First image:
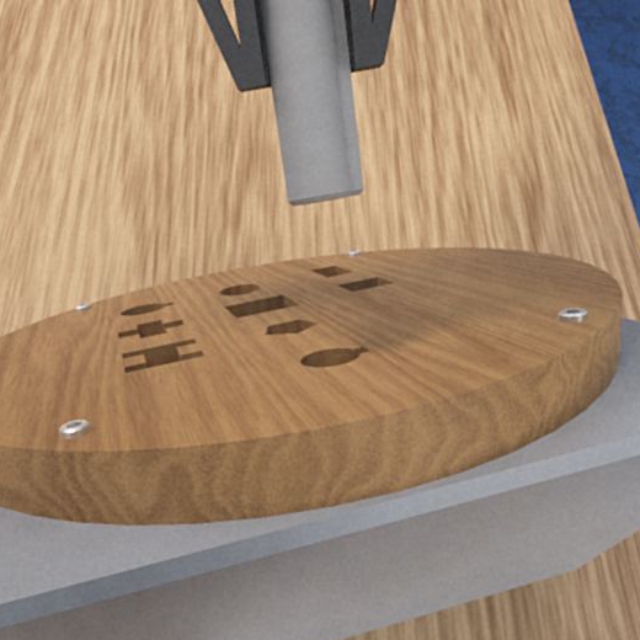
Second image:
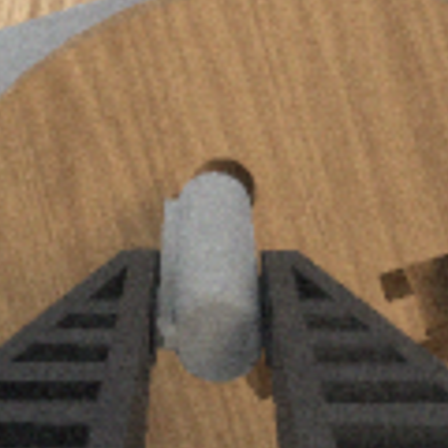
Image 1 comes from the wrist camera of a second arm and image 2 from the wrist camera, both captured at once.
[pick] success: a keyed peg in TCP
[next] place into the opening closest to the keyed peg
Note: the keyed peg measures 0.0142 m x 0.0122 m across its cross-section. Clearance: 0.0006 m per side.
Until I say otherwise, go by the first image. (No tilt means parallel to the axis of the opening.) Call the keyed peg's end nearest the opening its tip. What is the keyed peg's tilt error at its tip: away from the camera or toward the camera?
The tip is off by 6° toward the camera.
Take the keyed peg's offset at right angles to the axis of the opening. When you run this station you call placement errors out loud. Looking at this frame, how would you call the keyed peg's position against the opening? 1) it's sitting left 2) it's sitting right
2
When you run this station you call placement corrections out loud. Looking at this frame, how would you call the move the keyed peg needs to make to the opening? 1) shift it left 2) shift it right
1
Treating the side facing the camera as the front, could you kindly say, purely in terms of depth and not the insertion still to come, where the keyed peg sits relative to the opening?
In front of it
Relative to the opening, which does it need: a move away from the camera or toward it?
away
